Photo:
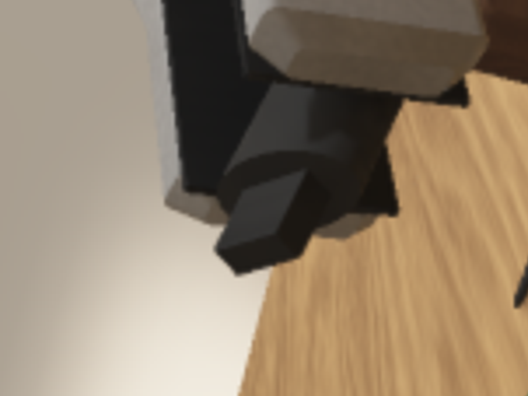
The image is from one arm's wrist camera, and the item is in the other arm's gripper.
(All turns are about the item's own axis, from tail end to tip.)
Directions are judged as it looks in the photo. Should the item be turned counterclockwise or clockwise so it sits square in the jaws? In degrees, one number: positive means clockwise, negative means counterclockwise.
-29

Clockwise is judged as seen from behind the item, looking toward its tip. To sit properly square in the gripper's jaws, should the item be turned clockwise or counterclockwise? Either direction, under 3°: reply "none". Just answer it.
clockwise

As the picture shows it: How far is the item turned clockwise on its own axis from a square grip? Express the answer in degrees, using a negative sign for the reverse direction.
29
